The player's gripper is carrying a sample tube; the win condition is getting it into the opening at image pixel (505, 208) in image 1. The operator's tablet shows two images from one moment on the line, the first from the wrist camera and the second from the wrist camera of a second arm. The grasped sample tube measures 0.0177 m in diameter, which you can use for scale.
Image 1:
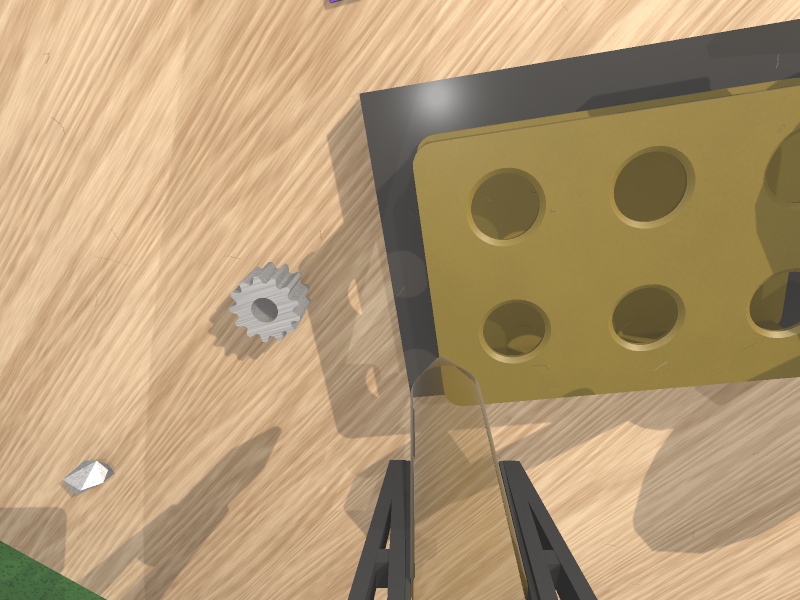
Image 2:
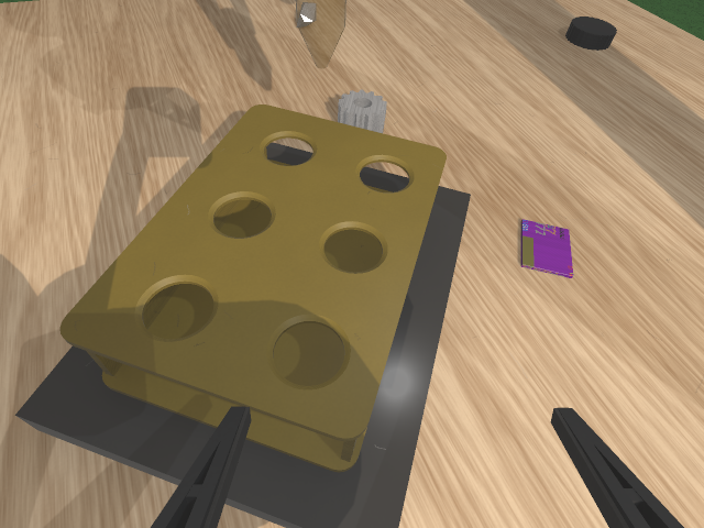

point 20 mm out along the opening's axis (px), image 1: (515, 224)
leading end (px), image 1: (441, 363)

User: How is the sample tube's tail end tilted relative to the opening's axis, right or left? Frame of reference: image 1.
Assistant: right

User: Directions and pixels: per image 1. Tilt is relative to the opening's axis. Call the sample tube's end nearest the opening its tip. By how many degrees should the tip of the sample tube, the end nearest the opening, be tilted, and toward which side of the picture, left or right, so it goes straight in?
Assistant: 3° to the right
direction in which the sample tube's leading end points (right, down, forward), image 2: [-0.05, 0.59, 0.81]
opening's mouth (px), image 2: (385, 173)
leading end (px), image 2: (321, 65)
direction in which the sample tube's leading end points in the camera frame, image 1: [0.02, -0.39, 0.92]
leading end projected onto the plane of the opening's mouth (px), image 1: (441, 325)
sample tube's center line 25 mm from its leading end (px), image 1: (448, 418)

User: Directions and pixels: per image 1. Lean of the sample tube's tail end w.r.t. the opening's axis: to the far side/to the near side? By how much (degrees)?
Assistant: 1° to the far side

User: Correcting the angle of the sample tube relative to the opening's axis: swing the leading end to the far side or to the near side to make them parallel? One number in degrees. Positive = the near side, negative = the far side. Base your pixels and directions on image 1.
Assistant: -1
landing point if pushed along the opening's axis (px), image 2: (320, 120)
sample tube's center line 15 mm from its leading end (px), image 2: (321, 26)
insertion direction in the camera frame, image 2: [-0.07, 0.63, 0.78]
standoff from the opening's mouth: 24.6 mm

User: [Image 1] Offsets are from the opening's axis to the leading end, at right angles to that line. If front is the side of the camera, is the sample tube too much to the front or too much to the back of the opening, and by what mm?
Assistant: Too much to the back, 33.5 mm.

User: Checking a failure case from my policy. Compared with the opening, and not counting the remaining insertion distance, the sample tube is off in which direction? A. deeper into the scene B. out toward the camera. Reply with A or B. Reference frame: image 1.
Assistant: A

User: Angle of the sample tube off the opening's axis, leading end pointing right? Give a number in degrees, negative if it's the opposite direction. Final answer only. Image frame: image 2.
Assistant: 1
